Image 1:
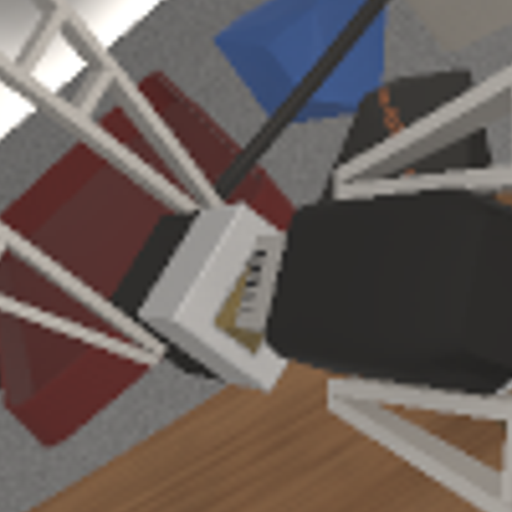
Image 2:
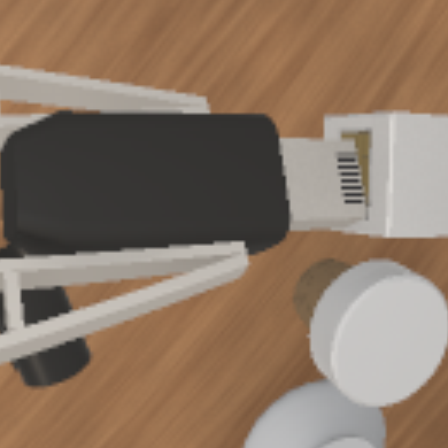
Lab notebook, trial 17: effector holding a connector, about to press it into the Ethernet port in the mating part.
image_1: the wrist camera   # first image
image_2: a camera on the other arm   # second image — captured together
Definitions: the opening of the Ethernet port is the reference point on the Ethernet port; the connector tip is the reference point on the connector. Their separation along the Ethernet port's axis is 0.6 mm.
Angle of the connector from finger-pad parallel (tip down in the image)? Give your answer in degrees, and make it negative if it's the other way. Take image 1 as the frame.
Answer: 0

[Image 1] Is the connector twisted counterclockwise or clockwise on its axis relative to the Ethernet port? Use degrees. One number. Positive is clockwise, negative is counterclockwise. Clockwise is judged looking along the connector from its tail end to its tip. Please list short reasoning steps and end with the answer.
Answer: Across its tip, its midline runs from [255, 332] to [277, 242]
Matched to the Ethernet port, that would run from [244, 326] to [288, 249]
So it's rolled about 18° counterclockwise
Answer: -18

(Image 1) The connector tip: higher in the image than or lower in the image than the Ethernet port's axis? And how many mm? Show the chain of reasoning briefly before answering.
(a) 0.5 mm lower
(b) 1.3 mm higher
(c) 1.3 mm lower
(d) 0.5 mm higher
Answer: Tip at [266, 287], Ethernet port at [258, 298]
Gap along the axis ≈ 0.6 mm
Pushed straight in, it lands at [265, 287]
Its miss has a component of 10.6 px up in the image
Scale that way ≈ 8.0 px/mm
Offset = 10.6 / 8.0 = 1.3 mm
Answer: b

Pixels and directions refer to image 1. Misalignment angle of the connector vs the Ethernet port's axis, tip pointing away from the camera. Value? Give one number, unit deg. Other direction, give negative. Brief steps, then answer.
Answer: If it were straight, the connector would be seen about 23° from end-on
It's seen about 27° from end-on
Its tail end leans 27 - 23 = 4° away from the camera, so its tip points toward the camera
Answer: -4

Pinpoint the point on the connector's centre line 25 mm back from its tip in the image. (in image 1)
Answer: [368, 289]

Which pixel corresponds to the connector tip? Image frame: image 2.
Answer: [350, 184]

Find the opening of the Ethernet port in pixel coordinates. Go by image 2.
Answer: [354, 173]

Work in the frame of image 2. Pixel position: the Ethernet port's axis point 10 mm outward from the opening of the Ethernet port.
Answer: [299, 171]

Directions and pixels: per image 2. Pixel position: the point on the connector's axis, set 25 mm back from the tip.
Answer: [197, 186]

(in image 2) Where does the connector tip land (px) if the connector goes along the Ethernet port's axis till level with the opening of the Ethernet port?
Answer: [353, 184]

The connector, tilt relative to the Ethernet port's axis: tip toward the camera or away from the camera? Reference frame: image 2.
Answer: toward
